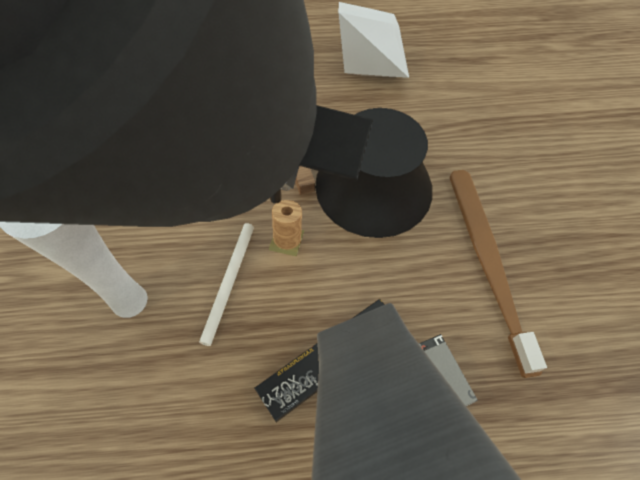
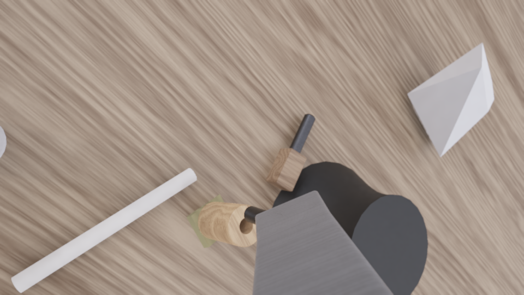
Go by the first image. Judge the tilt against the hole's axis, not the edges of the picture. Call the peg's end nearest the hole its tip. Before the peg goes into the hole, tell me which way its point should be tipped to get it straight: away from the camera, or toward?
Toward
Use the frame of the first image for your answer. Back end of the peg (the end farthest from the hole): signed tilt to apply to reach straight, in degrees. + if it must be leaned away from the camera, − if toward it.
8°
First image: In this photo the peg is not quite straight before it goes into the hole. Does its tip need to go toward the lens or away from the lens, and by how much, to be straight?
Toward the lens, 8°
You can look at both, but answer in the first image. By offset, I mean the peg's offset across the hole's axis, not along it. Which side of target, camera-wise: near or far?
Far.
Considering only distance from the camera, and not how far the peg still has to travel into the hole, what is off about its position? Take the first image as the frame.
It is too far from the camera
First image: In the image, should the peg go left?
No
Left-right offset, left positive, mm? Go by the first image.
6.7 mm
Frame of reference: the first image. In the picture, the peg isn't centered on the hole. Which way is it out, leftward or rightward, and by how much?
Leftward, 6.7 mm
